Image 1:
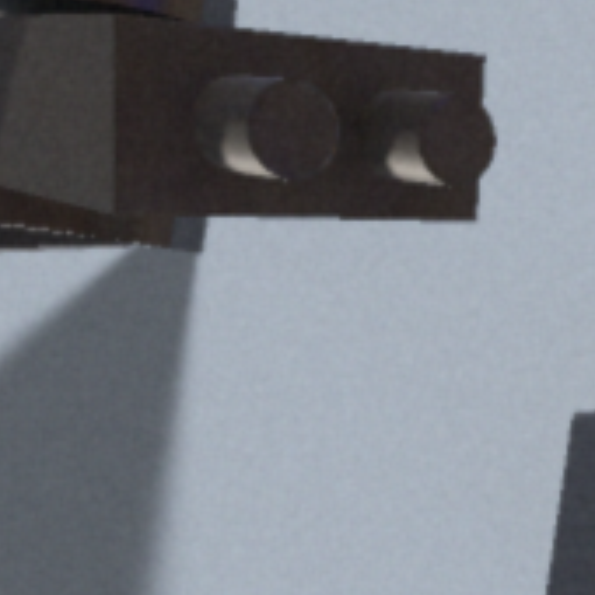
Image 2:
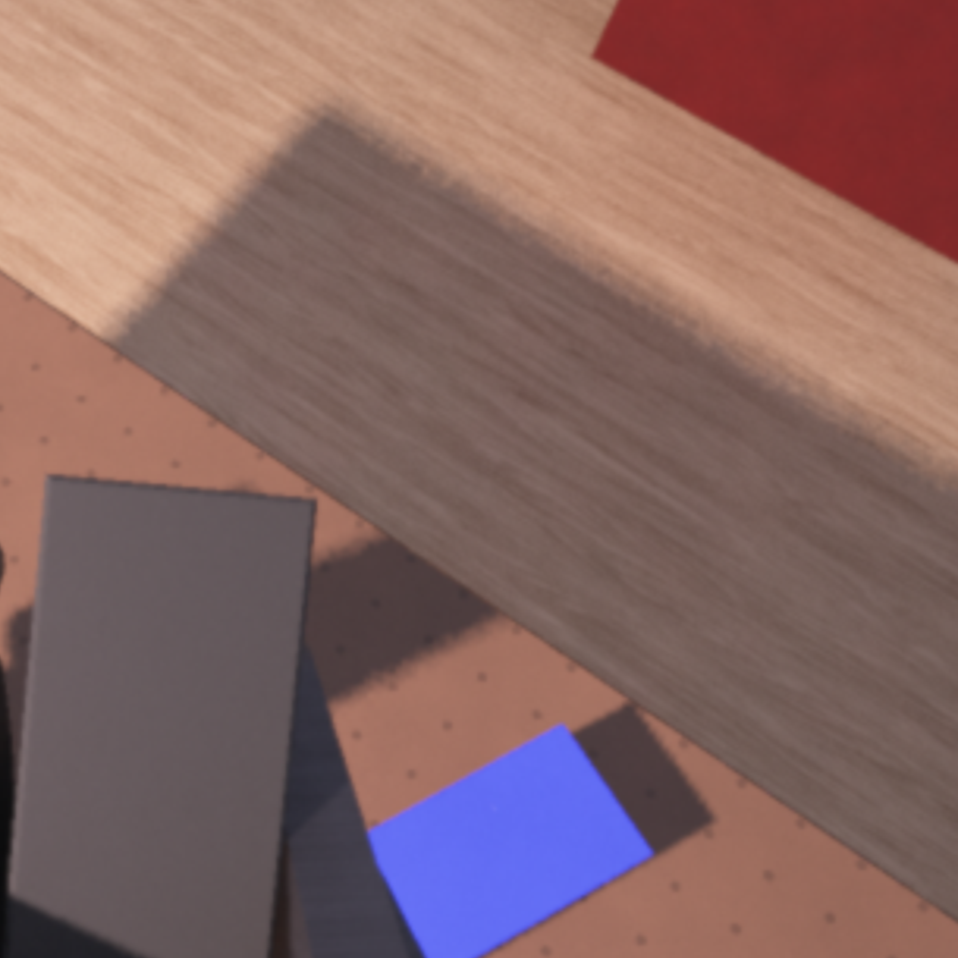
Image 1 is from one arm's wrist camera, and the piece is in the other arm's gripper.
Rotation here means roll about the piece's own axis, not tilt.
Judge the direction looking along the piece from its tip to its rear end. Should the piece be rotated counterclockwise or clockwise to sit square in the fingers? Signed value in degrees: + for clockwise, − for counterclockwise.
8
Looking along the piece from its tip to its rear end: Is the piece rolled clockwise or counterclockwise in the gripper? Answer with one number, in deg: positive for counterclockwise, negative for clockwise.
8
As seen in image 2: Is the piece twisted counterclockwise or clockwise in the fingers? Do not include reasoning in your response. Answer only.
clockwise
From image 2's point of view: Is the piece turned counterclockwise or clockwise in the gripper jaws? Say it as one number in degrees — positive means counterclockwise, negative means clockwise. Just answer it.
-8
